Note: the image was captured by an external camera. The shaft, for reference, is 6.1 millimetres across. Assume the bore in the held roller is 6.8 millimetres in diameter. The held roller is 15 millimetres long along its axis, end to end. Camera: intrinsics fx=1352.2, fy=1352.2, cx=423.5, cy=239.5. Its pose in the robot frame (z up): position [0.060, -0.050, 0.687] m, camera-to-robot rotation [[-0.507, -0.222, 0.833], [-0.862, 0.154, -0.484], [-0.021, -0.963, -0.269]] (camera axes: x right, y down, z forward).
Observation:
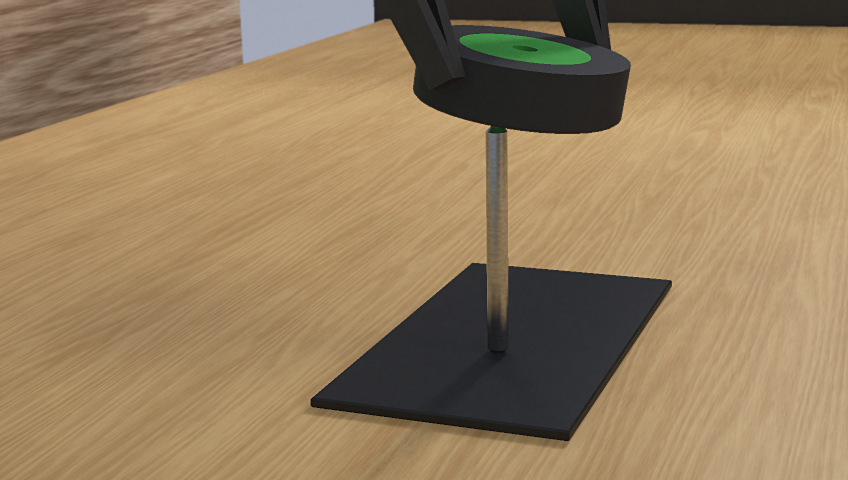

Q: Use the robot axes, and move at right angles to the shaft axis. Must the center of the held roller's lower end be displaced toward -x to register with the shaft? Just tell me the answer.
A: No
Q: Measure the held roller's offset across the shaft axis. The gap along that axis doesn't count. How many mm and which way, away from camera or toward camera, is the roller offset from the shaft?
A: 10 mm toward the camera.
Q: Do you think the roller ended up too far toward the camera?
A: Yes
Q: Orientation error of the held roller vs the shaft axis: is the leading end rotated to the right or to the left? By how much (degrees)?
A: Left, 9 degrees
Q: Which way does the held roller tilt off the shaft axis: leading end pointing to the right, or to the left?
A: Left
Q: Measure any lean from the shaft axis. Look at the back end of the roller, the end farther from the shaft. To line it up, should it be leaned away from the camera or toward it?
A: Away
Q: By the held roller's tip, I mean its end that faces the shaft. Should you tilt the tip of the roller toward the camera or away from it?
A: toward
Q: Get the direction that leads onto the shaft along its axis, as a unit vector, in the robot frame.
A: [0.00, 0.00, -1.00]
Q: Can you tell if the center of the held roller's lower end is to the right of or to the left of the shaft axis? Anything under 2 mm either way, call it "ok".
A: Right
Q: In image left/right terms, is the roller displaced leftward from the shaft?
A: No
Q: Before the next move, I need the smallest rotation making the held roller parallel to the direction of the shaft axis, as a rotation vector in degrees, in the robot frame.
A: [-5, 7, 0]
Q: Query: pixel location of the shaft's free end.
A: (496, 126)
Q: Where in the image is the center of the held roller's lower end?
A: (516, 105)
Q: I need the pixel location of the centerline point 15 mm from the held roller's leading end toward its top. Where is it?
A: (524, 49)
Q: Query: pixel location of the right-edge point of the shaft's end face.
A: (502, 126)
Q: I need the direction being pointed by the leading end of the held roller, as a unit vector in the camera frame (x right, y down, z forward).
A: [-0.12, 0.94, 0.33]
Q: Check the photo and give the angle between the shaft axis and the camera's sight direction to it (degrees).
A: 79 degrees
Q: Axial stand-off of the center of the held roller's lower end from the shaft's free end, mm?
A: 8 mm
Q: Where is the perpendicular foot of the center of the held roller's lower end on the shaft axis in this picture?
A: (496, 99)
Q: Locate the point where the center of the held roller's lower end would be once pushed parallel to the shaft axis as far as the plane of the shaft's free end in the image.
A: (516, 133)
